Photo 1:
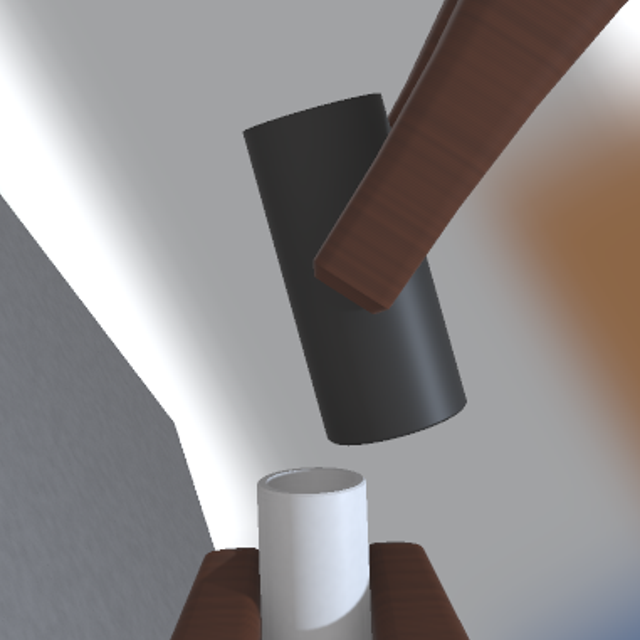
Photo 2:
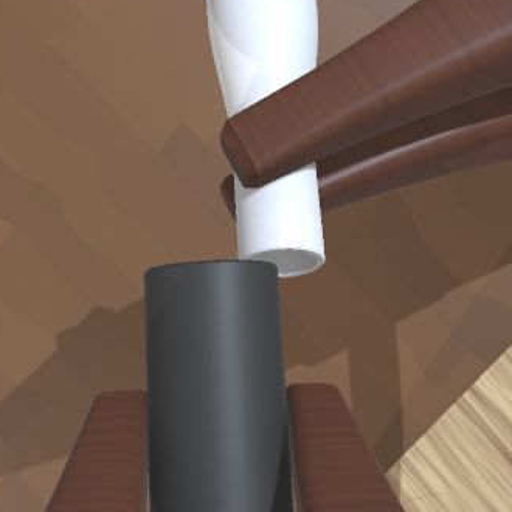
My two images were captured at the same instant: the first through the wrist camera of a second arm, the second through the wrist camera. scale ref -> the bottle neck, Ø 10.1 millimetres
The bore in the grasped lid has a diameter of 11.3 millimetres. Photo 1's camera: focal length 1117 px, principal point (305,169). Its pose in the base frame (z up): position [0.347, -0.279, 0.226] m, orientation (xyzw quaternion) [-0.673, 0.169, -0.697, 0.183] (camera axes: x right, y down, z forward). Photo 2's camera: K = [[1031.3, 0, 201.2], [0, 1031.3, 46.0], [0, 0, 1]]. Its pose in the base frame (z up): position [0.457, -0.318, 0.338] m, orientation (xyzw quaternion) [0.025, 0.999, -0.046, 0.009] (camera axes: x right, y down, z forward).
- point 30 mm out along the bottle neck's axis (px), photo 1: (299,155)
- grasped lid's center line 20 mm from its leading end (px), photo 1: (343,228)
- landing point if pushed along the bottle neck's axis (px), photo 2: (209,238)
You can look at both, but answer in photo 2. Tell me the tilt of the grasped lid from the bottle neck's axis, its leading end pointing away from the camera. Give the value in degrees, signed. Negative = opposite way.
-13
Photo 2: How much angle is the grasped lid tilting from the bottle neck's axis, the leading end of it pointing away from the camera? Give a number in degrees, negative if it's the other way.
-13
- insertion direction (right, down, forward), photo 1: [0.04, 1.00, -0.03]
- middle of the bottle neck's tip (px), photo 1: (311,480)
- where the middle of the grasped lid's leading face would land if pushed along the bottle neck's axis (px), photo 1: (398,455)
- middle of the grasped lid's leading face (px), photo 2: (210,268)
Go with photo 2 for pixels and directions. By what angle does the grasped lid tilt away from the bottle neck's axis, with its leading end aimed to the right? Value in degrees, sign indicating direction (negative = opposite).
0
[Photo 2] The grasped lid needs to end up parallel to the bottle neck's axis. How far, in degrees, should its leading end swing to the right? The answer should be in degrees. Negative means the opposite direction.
0
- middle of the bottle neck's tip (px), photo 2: (282,263)
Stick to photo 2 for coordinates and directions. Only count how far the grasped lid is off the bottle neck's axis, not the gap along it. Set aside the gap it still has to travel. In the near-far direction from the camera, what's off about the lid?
It's too near the camera.
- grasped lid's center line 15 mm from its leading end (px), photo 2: (217,416)
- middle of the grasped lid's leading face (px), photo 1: (397,421)
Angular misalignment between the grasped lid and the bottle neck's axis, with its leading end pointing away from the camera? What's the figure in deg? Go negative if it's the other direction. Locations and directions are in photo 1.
1
